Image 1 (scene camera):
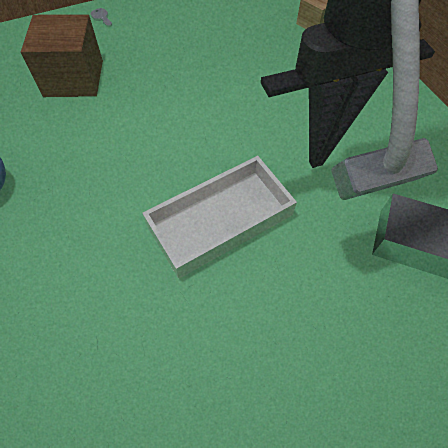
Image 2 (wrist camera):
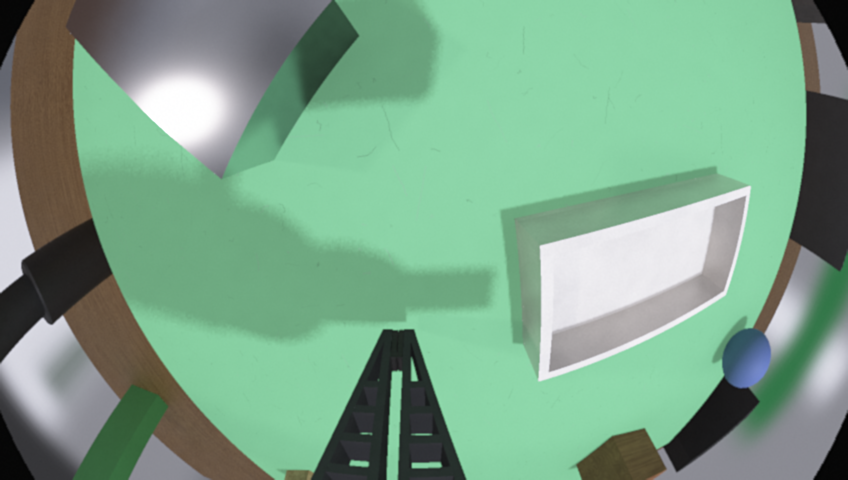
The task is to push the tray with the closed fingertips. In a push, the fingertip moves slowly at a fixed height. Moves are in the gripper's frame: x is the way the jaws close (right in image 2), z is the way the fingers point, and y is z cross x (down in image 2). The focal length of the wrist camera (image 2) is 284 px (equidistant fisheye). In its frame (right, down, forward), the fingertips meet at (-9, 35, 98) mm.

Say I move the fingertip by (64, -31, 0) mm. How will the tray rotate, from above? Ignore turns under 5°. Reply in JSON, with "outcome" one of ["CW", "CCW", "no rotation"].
{"outcome": "CW"}

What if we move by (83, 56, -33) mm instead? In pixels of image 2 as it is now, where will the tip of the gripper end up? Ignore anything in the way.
(586, 449)
